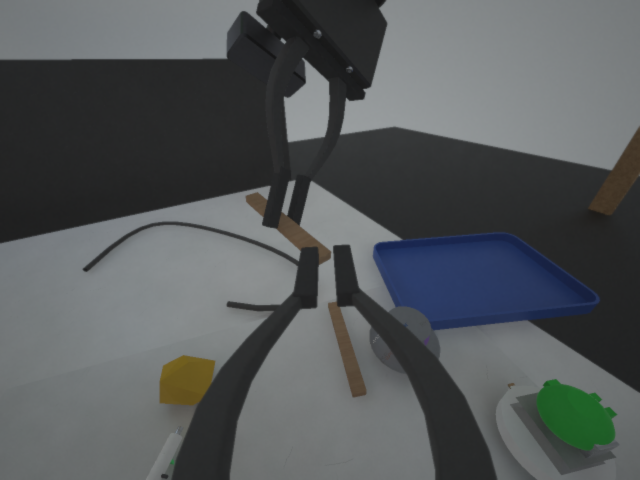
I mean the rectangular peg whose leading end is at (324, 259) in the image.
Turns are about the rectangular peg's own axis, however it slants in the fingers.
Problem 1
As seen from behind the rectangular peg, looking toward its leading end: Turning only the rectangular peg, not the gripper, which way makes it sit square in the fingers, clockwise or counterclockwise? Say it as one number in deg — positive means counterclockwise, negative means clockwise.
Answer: 31
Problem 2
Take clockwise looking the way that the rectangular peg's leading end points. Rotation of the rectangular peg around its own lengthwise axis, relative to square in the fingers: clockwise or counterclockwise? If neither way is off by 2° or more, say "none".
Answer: clockwise
